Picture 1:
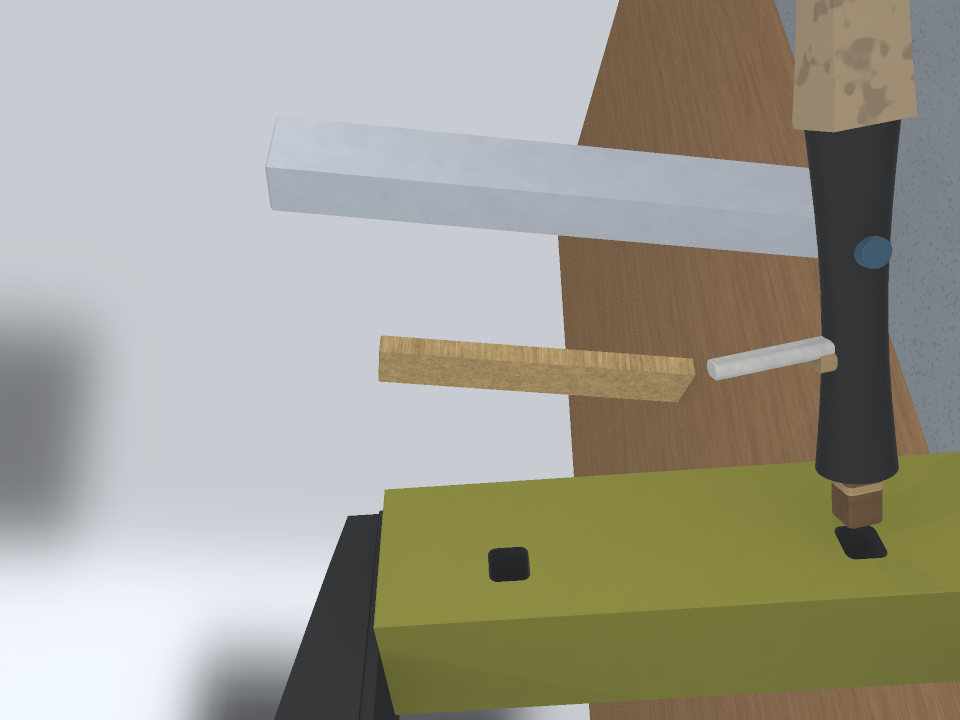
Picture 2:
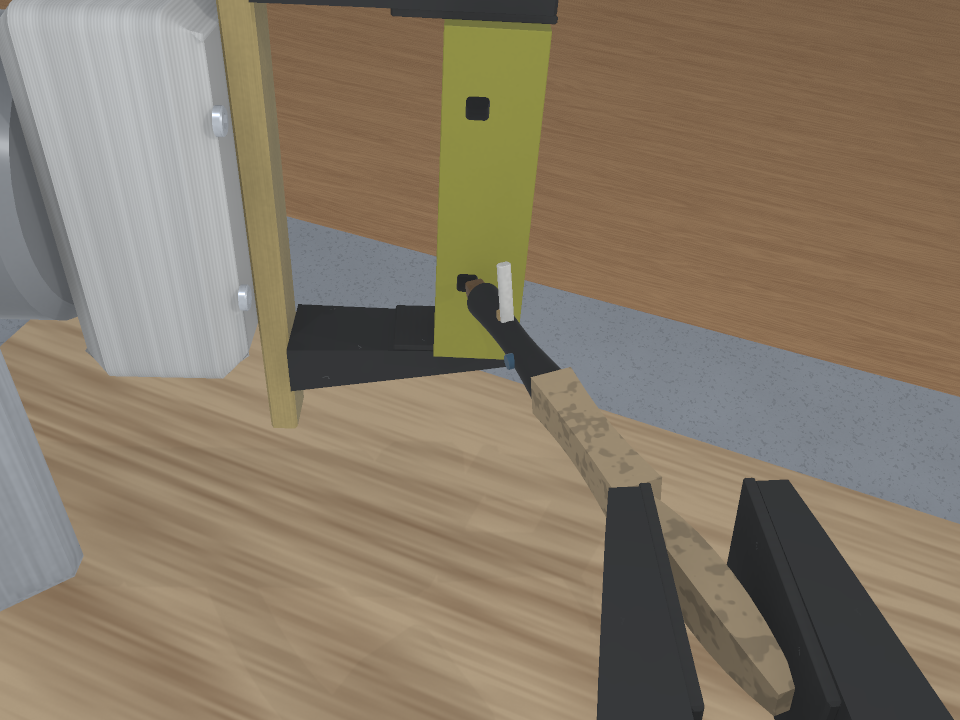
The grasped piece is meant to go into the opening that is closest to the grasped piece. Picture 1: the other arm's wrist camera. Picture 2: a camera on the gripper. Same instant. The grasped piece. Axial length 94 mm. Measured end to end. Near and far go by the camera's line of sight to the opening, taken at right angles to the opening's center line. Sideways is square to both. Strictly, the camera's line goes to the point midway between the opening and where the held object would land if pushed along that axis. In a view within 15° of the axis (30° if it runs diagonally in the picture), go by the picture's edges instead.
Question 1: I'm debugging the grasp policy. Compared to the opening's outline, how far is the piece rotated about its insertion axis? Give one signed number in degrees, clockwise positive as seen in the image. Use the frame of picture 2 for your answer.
-7°
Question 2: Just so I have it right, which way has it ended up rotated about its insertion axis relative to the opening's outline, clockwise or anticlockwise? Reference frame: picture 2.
Anticlockwise
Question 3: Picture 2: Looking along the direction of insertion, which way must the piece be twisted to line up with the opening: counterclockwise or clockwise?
clockwise
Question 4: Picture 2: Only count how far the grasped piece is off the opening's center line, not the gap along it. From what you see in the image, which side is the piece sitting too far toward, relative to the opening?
The right
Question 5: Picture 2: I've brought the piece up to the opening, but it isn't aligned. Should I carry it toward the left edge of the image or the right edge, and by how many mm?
The left edge, 1.4 mm
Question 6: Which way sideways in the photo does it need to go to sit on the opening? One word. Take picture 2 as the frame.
left
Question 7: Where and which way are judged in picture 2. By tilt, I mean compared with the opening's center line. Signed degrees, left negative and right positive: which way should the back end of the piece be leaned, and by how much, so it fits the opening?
-19°
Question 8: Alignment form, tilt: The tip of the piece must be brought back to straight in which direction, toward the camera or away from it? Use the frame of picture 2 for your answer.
The tip must be brought back 5° toward the camera.
